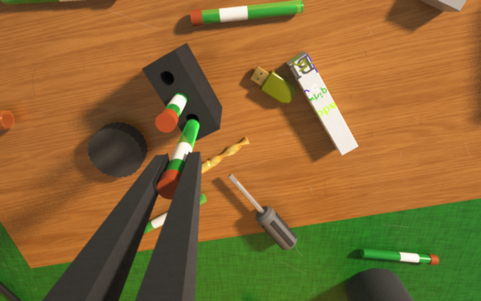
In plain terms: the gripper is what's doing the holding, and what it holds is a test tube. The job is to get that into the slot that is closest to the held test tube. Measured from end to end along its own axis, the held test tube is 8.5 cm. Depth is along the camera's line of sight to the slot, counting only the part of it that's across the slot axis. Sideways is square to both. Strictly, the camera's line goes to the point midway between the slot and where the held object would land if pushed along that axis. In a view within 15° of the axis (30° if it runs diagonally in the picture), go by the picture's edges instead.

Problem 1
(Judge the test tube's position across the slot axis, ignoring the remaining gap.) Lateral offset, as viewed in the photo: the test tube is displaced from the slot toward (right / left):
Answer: Right
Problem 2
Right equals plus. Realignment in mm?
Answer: -1.7 mm
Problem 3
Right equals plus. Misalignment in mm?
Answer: 1.7 mm
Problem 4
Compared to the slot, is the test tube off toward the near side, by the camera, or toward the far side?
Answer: Toward the far side, 2.8 mm.
